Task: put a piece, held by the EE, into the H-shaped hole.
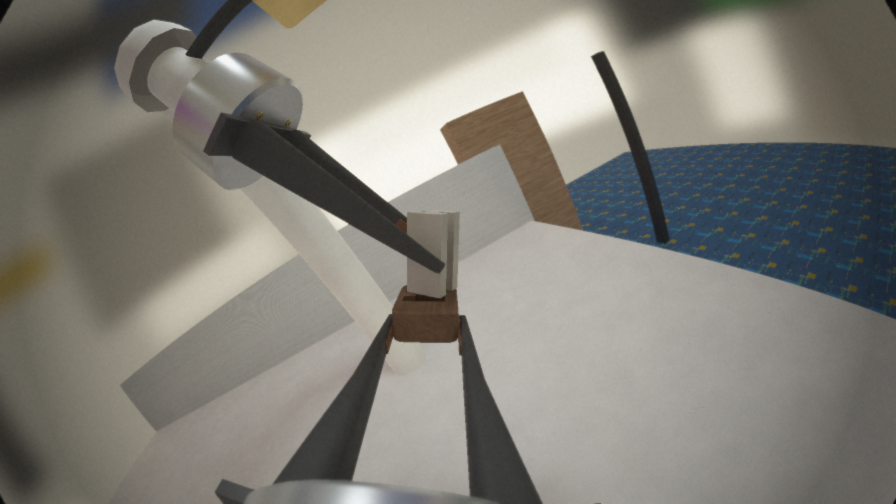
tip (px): (432, 290)
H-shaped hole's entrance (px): (424, 294)
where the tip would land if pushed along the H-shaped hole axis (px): (432, 294)
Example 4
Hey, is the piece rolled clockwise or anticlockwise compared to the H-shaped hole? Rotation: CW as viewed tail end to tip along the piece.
clockwise
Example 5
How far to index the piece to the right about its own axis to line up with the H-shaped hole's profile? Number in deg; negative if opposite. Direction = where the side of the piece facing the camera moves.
27.0
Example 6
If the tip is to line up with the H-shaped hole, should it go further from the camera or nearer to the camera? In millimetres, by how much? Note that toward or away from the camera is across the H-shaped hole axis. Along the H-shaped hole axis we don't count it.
0 mm
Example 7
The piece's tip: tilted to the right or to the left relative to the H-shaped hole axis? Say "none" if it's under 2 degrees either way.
none
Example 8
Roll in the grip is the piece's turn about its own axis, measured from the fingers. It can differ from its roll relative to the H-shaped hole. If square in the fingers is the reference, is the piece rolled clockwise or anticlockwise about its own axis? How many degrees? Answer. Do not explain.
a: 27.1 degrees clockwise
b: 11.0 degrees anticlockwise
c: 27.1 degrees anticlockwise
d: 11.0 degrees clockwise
a
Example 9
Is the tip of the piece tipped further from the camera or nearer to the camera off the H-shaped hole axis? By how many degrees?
further, 0.6 degrees
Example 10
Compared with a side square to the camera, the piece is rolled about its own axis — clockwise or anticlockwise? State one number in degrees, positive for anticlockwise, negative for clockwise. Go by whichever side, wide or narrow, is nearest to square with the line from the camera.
-29.4
